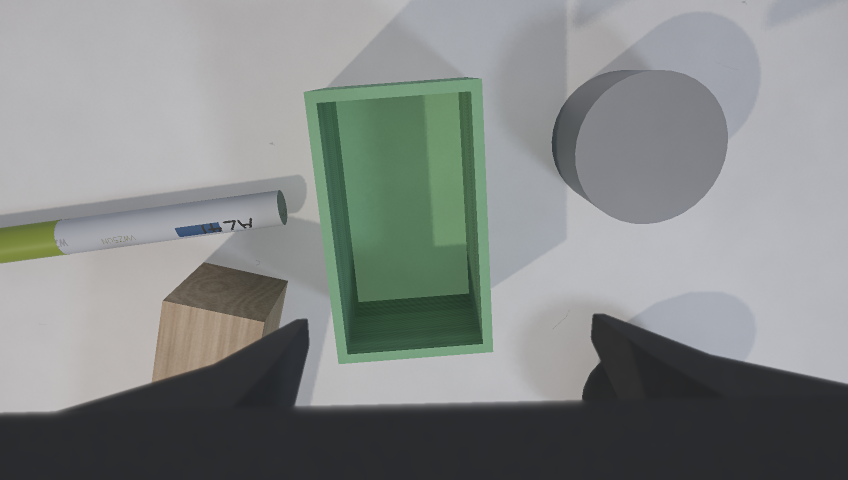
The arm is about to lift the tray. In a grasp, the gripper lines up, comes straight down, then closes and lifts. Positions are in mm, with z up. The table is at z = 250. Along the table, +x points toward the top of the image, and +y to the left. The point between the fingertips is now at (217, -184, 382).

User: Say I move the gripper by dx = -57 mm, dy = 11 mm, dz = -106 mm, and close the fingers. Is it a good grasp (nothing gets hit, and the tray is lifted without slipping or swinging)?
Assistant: No

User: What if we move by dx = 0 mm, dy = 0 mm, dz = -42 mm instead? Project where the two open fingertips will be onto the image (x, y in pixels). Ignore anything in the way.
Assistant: (330, 273) and (551, 270)

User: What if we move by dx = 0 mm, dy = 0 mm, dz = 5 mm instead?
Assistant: (305, 340) and (597, 334)

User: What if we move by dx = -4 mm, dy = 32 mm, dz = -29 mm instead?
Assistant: (217, 300) and (454, 296)
